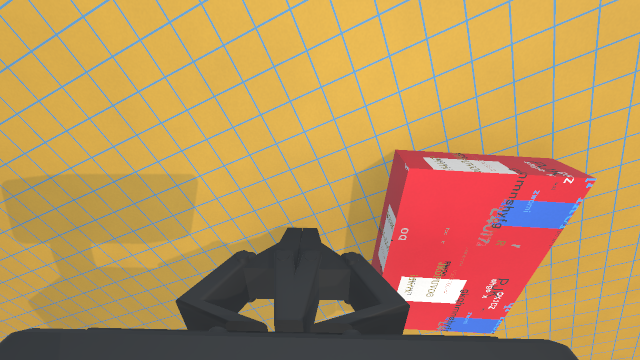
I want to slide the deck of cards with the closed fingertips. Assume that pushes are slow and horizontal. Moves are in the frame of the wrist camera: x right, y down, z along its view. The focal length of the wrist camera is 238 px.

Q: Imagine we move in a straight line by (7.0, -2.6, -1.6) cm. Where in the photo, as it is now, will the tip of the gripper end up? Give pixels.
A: (476, 186)

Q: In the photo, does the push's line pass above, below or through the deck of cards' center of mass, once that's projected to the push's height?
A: Above it

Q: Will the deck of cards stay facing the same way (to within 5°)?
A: No.
